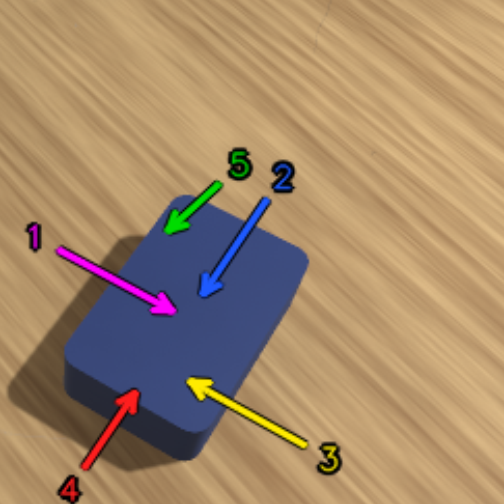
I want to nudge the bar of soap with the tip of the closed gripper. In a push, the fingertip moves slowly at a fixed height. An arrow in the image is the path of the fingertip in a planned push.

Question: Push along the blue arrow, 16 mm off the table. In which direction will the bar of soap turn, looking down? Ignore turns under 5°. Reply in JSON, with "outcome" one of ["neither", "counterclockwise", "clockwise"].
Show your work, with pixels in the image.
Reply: The push goes from (266, 200) to (203, 293).
In the image, it goes mostly down.
The center of mass is at (185, 322). Projected to the push's height, it's at (186, 318).
The push's line passes through the center of mass.
Pushing down, through the center of mass, slides it with almost no turn.
Answer: {"outcome": "neither"}
